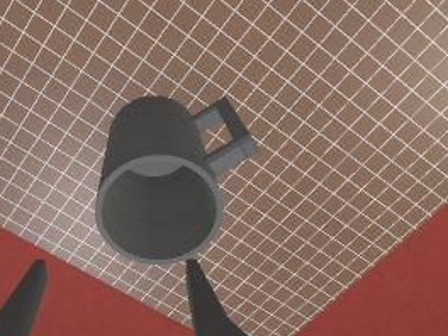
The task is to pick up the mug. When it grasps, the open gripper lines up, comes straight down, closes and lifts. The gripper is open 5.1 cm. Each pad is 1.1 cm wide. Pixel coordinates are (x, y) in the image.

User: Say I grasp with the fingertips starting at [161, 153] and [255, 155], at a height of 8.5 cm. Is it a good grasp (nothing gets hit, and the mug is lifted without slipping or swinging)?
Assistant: No
